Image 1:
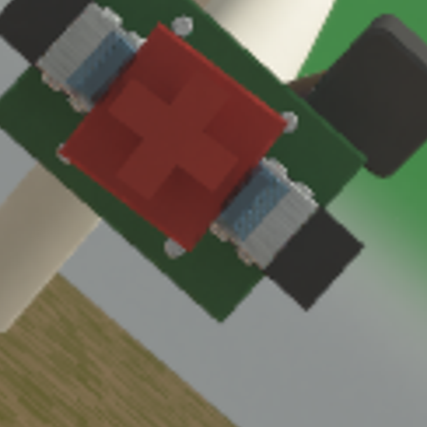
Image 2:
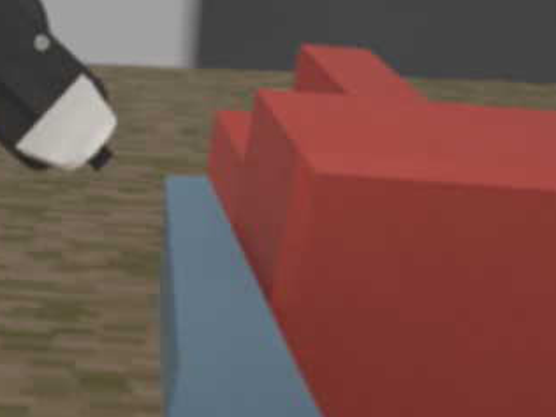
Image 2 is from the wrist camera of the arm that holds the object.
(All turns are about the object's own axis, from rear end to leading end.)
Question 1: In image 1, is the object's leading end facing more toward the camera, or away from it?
Toward
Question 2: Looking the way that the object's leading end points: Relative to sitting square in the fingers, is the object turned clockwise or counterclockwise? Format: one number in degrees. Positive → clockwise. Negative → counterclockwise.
+4.5
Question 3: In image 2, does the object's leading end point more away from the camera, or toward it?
Away
